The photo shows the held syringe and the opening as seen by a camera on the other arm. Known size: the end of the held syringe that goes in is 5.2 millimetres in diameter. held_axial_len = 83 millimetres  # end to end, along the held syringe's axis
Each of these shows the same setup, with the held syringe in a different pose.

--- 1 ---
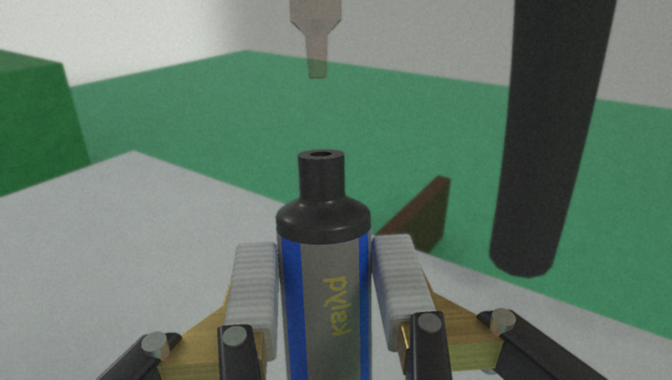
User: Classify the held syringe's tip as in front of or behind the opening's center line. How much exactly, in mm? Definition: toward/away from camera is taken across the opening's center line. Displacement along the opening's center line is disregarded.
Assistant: 0.0 mm

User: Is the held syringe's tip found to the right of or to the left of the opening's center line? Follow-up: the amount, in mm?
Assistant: 0.0 mm

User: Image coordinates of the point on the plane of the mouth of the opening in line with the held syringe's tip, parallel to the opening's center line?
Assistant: (320, 154)

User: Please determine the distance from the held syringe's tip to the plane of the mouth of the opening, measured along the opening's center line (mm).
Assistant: 17.9 mm

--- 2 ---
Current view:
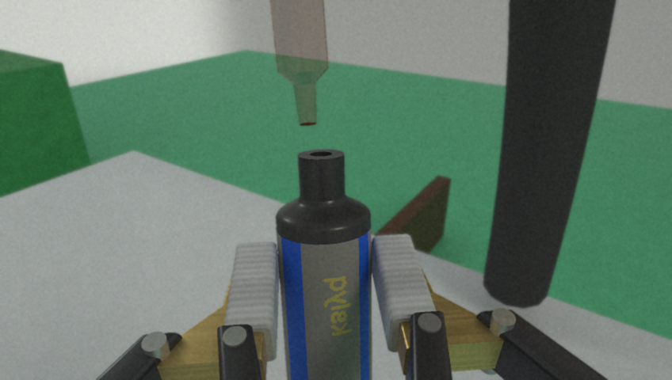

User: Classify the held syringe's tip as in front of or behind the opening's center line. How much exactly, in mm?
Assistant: In front, 2.1 mm

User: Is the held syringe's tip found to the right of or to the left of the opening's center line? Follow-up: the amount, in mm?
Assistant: Left, 2.7 mm

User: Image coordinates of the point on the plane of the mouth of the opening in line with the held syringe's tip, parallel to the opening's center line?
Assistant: (309, 156)

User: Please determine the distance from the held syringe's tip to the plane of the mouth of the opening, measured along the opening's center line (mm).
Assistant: 7.7 mm

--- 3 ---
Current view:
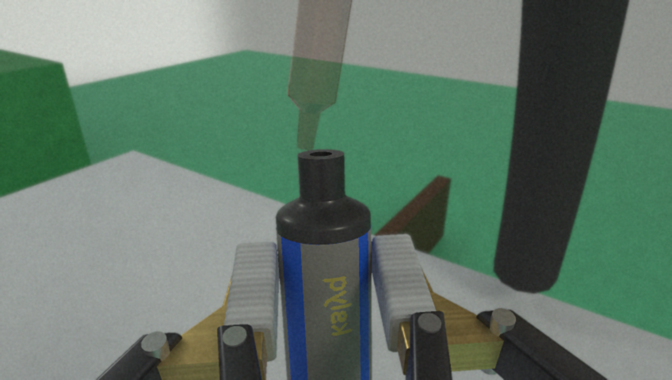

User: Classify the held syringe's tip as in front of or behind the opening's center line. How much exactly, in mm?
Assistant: Behind, 2.0 mm

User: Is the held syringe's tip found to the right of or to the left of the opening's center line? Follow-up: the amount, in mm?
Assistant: Left, 3.8 mm

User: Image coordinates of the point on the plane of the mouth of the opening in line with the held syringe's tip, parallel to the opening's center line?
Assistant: (305, 152)

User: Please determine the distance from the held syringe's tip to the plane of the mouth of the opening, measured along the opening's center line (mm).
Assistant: 1.4 mm

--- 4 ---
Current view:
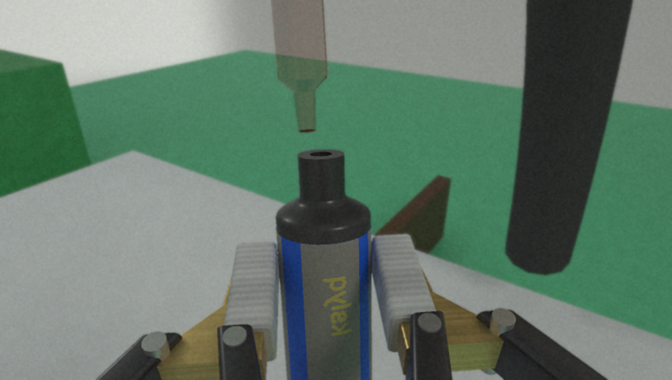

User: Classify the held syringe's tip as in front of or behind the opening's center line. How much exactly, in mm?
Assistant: 0.0 mm

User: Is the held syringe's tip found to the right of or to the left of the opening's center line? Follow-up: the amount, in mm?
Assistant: Left, 3.1 mm

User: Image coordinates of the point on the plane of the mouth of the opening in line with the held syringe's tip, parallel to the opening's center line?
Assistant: (308, 154)

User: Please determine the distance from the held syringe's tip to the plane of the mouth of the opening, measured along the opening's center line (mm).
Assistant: 5.8 mm

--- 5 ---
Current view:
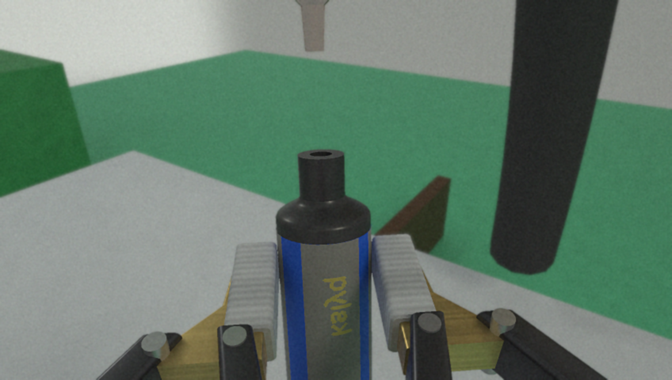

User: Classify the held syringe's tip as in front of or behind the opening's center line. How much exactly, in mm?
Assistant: In front, 3.2 mm

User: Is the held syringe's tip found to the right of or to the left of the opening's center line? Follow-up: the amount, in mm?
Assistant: Left, 0.5 mm

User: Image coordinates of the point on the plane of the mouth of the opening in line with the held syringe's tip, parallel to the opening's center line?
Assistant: (318, 156)

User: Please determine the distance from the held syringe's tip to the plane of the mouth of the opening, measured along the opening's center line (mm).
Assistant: 23.7 mm

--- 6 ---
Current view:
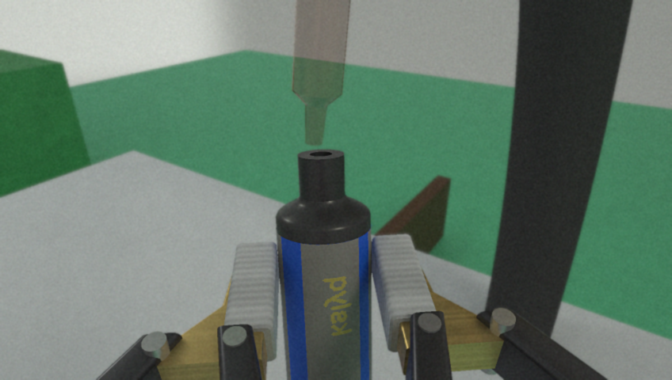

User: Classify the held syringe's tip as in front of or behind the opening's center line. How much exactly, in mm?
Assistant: In front, 0.5 mm

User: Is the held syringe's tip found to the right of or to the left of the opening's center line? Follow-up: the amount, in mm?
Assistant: Left, 1.6 mm

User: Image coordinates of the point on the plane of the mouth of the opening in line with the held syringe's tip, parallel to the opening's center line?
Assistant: (314, 154)

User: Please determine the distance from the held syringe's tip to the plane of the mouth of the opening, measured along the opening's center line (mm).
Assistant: 2.9 mm

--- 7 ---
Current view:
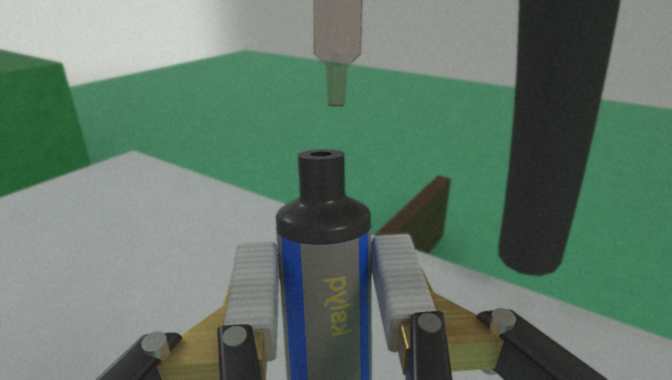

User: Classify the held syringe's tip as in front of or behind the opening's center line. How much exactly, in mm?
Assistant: Behind, 6.3 mm

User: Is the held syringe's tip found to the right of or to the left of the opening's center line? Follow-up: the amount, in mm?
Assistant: Right, 4.2 mm

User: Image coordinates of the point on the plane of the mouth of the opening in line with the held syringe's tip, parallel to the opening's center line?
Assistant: (337, 148)

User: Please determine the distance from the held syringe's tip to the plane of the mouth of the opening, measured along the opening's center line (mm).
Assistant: 10.8 mm

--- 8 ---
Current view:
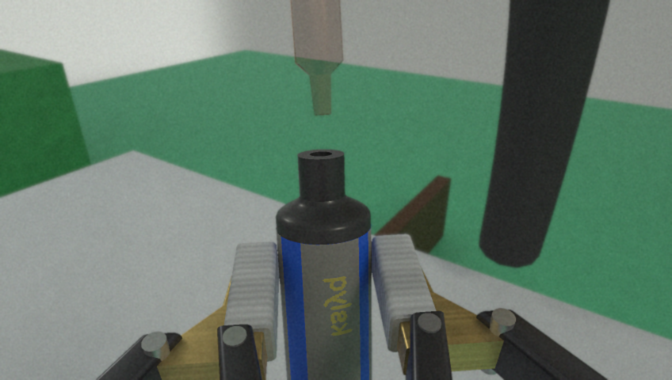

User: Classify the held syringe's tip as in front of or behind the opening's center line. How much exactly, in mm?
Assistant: Behind, 2.3 mm

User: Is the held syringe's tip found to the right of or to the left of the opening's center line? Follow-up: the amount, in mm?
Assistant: Right, 0.8 mm

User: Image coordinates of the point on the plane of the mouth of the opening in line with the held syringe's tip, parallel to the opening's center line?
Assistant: (324, 151)

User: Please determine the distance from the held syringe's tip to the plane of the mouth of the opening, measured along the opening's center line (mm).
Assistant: 9.2 mm
